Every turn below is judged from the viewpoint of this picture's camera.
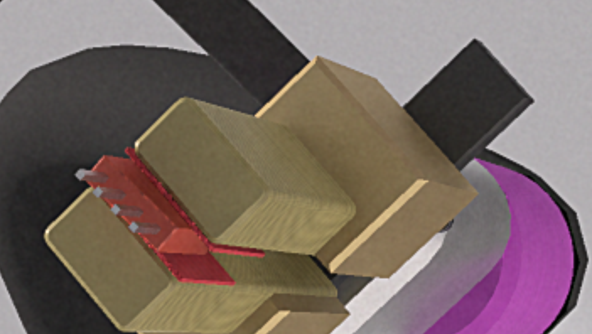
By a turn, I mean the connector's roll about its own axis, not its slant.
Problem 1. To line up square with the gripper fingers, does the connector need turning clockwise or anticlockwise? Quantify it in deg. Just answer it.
5 deg clockwise
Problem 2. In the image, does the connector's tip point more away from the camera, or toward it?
Toward
